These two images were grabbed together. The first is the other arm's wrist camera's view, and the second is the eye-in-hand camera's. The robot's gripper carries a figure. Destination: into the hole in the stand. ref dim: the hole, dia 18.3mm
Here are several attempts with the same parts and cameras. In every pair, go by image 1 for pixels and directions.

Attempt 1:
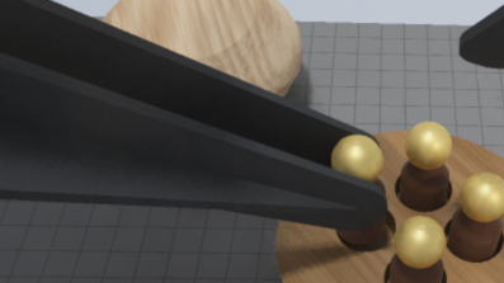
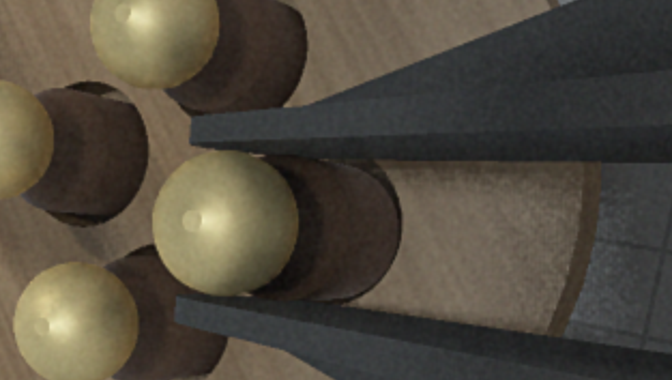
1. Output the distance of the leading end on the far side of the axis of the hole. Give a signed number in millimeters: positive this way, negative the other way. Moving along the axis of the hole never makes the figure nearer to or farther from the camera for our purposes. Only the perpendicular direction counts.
0.5

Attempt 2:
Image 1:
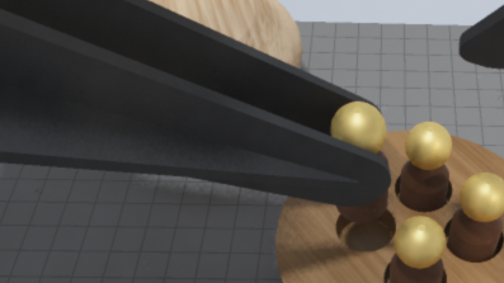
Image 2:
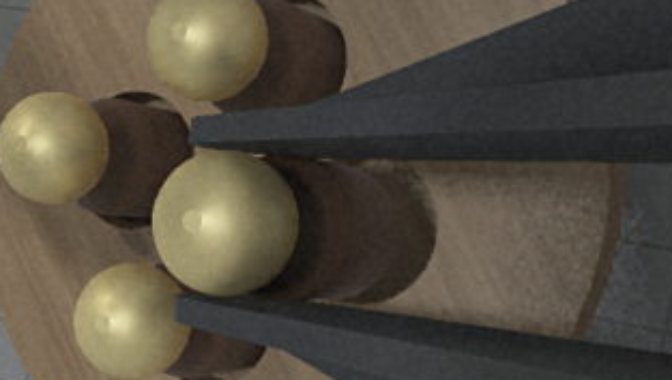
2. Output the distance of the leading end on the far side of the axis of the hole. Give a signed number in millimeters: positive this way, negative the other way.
0.6
